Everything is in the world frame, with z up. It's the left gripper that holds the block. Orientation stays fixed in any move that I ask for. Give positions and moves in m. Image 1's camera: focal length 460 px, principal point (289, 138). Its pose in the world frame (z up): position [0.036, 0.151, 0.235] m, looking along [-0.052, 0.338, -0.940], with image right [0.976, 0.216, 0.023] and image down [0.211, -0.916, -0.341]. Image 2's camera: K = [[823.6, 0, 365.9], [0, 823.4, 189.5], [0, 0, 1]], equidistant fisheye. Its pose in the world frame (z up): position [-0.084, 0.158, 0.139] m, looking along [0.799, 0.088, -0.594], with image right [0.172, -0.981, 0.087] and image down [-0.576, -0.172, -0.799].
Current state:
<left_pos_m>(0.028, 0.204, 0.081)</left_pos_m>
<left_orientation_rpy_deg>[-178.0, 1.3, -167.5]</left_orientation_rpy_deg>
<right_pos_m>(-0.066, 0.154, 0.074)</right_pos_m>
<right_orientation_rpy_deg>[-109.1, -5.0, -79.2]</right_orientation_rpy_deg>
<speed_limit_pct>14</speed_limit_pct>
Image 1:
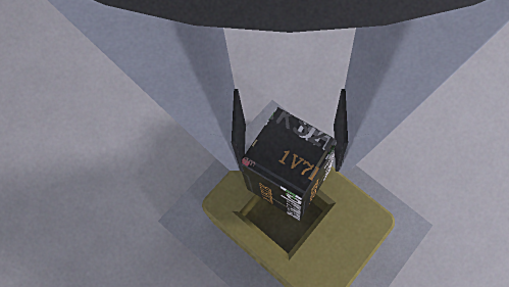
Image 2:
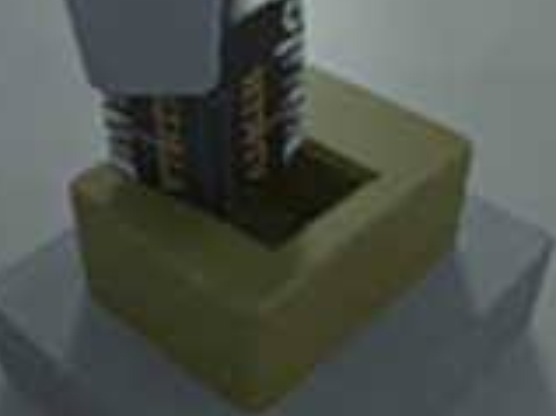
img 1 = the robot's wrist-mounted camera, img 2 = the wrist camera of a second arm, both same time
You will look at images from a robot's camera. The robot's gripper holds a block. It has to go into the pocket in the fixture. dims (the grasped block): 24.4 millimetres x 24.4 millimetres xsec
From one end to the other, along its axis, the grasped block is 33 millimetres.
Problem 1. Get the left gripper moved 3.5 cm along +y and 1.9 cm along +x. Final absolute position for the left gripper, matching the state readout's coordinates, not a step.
(0.047, 0.239, 0.081)

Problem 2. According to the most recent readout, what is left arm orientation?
[-178.0, 1.3, -167.5]

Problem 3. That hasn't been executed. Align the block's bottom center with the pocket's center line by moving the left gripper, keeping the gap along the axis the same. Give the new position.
(0.028, 0.193, 0.081)
